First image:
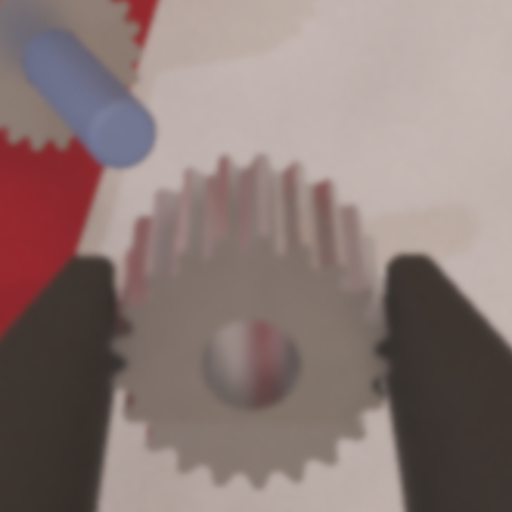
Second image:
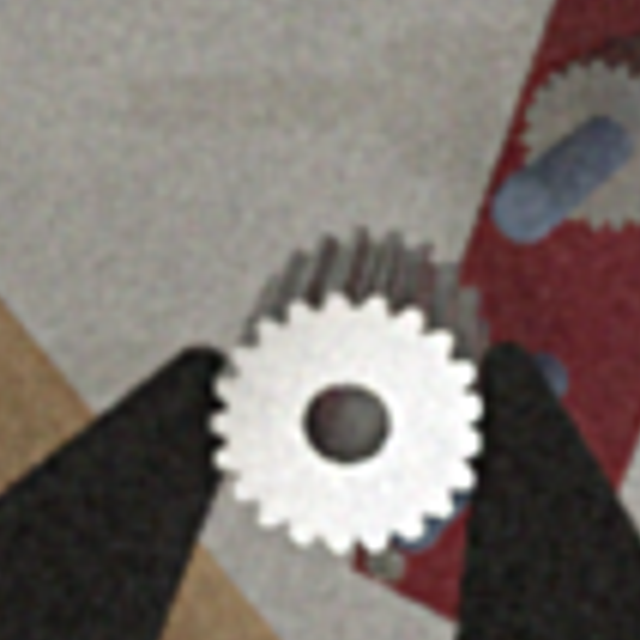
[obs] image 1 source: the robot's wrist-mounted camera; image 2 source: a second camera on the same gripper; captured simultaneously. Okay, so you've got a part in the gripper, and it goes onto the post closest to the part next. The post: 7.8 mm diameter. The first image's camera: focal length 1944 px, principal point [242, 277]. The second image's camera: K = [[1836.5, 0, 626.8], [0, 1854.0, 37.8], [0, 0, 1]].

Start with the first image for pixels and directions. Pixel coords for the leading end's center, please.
[250, 272]

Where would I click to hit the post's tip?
[125, 137]

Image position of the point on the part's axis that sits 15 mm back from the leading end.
[250, 343]

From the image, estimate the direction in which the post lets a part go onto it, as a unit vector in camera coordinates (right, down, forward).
[-0.34, -0.37, 0.87]

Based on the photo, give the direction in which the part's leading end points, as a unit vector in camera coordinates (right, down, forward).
[0.00, -0.39, 0.92]

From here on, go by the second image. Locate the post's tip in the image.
[520, 211]

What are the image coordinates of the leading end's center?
[369, 341]

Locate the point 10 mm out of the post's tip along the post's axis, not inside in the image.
[488, 236]

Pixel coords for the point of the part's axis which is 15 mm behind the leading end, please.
[352, 404]

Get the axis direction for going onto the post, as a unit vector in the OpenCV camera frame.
[0.30, -0.19, 0.93]

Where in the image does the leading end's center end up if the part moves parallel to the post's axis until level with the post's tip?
[523, 216]

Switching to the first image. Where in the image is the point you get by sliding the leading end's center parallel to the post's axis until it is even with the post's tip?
[120, 132]

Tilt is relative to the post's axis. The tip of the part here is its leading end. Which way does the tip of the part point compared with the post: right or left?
Right

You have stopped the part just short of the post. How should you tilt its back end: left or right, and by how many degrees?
Right, 19.8°

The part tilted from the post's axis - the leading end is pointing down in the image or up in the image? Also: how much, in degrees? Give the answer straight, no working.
Up, 0.2°

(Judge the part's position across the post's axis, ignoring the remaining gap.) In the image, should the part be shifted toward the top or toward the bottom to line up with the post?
Toward the bottom

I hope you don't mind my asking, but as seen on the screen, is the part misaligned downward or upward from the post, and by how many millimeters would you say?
Upward, 0.6 mm

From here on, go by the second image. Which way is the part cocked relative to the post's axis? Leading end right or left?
Left

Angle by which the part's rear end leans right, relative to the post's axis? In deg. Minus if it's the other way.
19.8
